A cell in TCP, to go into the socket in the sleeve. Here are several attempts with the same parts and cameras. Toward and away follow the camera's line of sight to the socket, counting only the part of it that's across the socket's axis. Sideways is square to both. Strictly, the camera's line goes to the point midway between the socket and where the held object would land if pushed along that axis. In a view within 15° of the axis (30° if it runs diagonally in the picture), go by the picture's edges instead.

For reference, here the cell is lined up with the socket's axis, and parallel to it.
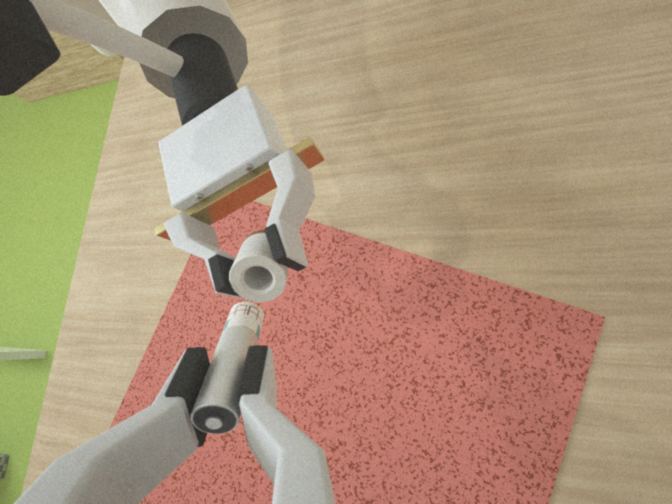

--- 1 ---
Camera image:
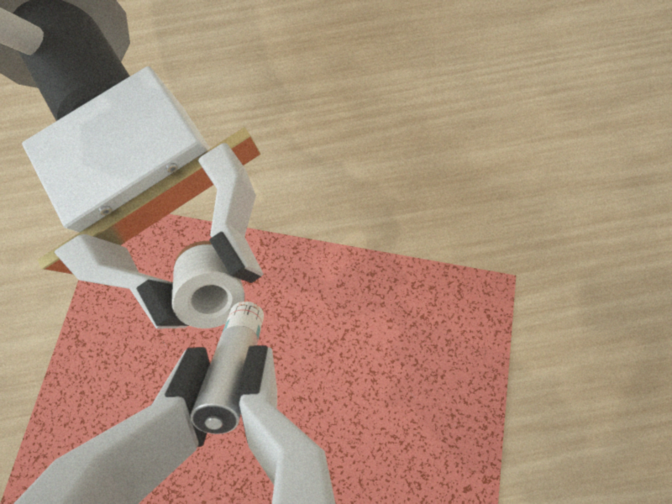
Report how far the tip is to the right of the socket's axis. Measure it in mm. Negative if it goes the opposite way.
13.7
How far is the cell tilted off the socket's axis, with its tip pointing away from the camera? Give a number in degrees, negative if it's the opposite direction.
1
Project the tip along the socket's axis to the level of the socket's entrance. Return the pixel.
[245, 308]

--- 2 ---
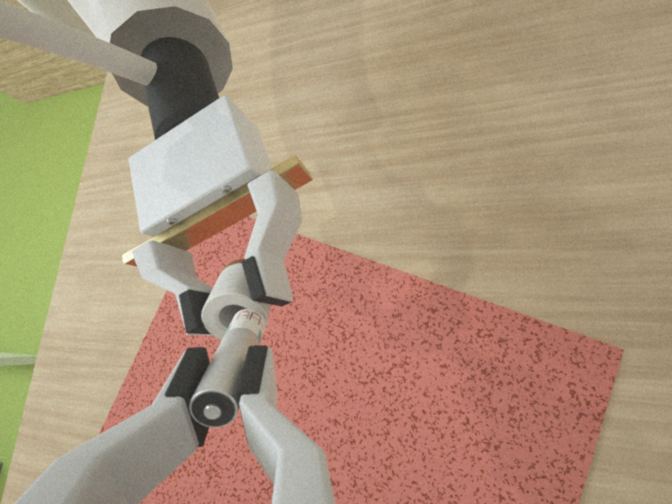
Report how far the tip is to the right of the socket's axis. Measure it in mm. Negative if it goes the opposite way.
6.5
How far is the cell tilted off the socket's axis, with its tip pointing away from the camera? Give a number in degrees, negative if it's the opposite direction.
9
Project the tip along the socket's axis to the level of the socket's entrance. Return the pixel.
[250, 320]

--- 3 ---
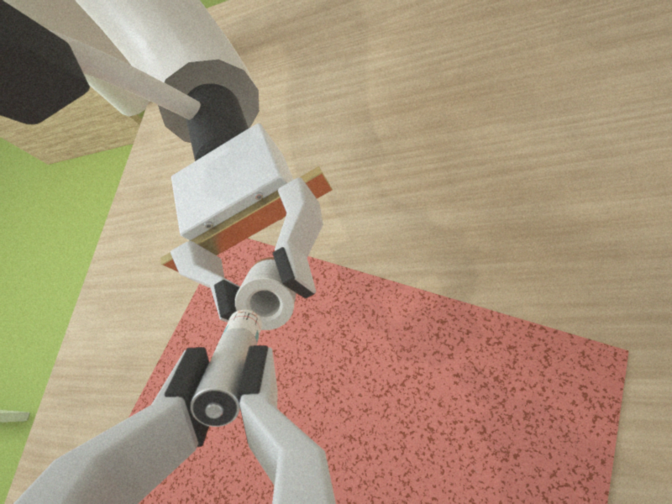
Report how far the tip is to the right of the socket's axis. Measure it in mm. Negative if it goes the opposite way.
-5.0
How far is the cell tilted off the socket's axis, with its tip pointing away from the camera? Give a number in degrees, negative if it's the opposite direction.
2
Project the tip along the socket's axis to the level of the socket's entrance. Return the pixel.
[252, 306]

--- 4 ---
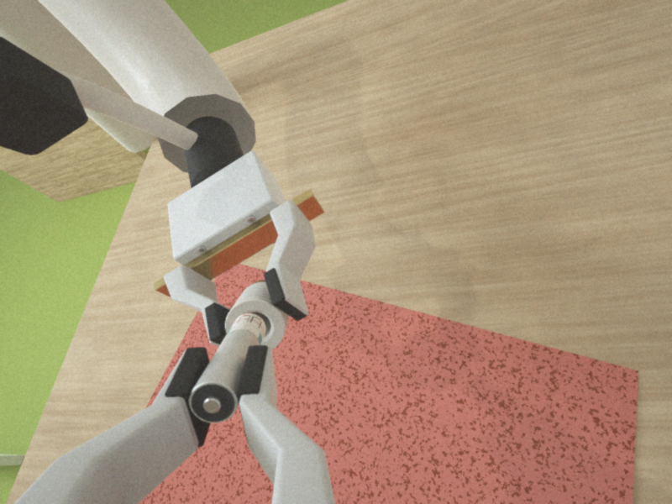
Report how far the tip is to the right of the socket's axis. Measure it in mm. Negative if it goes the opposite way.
-2.1
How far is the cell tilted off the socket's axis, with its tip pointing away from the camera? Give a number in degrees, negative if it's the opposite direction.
0
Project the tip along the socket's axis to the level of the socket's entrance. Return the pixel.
[254, 318]

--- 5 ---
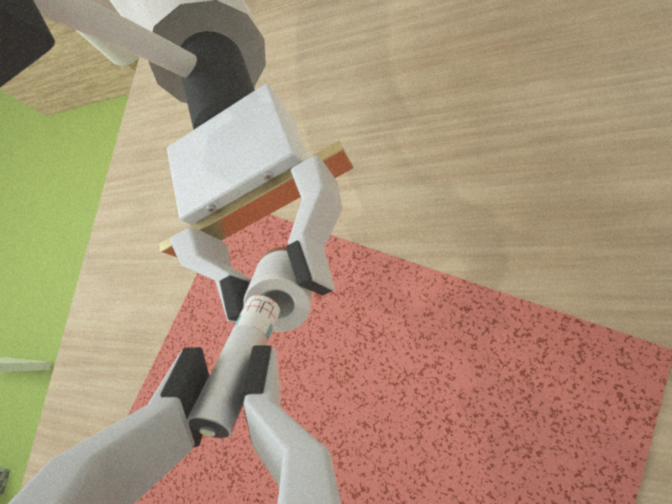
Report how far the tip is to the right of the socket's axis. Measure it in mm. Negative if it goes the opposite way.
-5.5
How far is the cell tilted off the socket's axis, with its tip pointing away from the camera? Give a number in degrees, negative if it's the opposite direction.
-16
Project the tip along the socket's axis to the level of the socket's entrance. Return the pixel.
[264, 303]

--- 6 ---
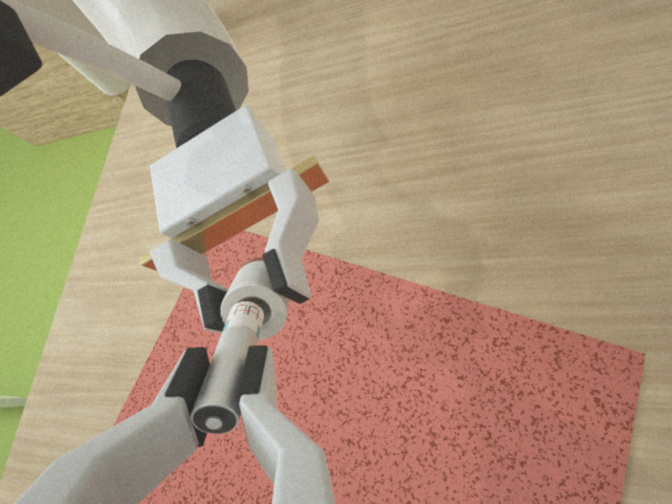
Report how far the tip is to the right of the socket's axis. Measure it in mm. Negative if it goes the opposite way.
-2.6
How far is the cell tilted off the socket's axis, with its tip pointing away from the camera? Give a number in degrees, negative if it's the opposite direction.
-6
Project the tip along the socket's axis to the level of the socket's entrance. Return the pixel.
[247, 313]

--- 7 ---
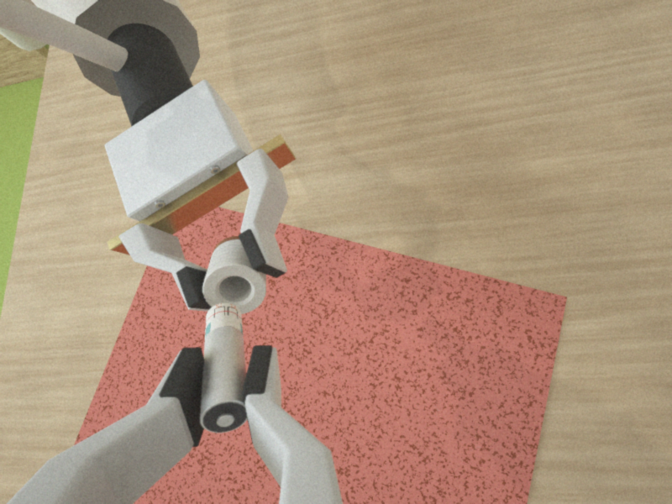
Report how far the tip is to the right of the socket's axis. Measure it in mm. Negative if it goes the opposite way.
-3.1
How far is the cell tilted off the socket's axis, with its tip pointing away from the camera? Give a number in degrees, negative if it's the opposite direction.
2
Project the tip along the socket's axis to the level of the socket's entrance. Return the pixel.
[227, 296]
